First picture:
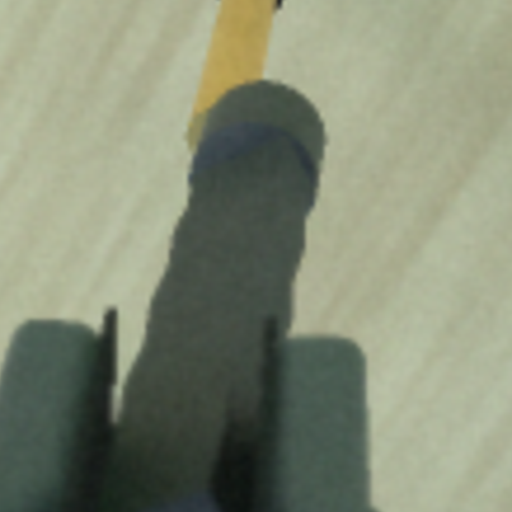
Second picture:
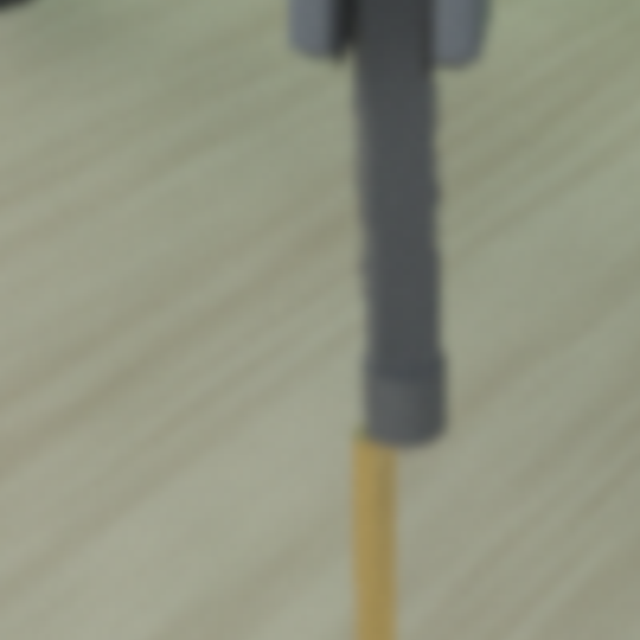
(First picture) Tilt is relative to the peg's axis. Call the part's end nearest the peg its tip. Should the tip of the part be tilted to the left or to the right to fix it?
The tip should be tilted to the left.
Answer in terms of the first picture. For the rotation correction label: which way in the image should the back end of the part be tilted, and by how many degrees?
Right, 2°
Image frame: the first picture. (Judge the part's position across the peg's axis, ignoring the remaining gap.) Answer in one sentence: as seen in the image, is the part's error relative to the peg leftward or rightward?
Its error is rightward.
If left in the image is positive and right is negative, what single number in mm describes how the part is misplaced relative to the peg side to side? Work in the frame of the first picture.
-4 mm
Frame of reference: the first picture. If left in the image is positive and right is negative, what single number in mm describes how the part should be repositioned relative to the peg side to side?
+4 mm
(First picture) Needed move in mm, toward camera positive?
-1 mm
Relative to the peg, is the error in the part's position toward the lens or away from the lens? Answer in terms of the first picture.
Toward the lens
